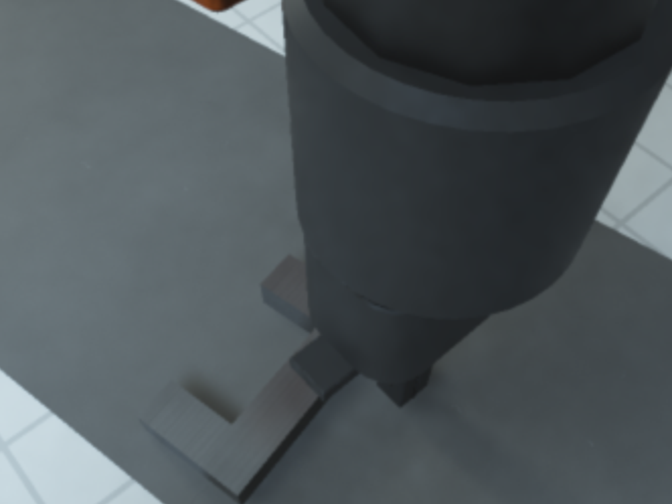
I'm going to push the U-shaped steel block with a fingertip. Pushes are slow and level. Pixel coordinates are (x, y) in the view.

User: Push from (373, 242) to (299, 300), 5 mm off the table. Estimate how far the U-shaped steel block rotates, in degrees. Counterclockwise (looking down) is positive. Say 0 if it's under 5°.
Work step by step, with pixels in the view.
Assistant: In the view, it goes mostly left.
The center of mass is at (277, 379).
The push's line passes above the center of mass.
Pushing left, above the center of mass, turns it counterclockwise.
Answer: 7
